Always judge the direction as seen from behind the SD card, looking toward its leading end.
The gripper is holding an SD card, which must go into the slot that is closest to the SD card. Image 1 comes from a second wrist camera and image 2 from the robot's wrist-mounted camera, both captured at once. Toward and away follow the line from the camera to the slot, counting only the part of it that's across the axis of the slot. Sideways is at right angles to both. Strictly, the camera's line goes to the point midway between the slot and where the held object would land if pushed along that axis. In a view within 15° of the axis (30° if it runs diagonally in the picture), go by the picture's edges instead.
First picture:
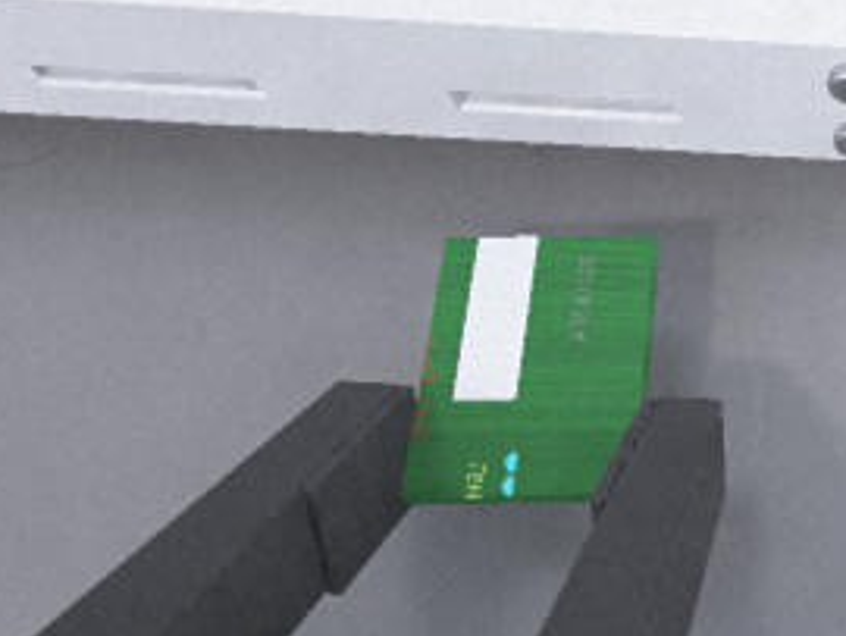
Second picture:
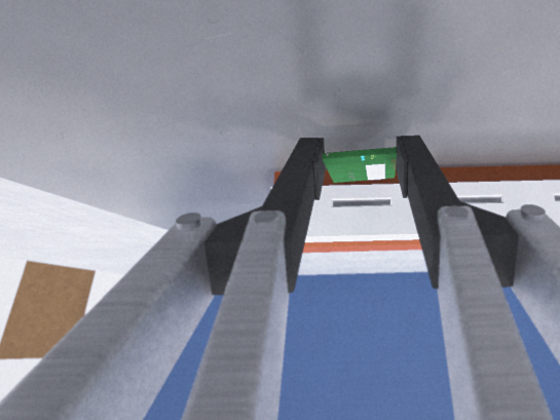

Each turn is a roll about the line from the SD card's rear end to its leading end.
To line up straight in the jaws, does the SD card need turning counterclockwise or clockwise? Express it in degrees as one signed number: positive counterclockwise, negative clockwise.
-3
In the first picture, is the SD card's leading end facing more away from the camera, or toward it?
Away
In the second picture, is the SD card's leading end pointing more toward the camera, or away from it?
Away
